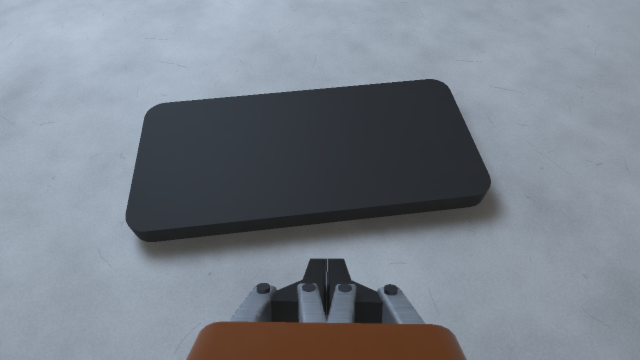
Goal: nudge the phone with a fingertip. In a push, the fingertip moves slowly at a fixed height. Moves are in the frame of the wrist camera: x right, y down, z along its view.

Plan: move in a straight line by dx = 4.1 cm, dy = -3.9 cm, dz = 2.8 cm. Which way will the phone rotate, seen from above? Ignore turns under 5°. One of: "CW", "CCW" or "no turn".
CCW

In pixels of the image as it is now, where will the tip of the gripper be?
(414, 174)

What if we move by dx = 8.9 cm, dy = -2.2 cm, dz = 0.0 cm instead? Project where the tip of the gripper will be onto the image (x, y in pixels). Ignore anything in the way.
(551, 218)
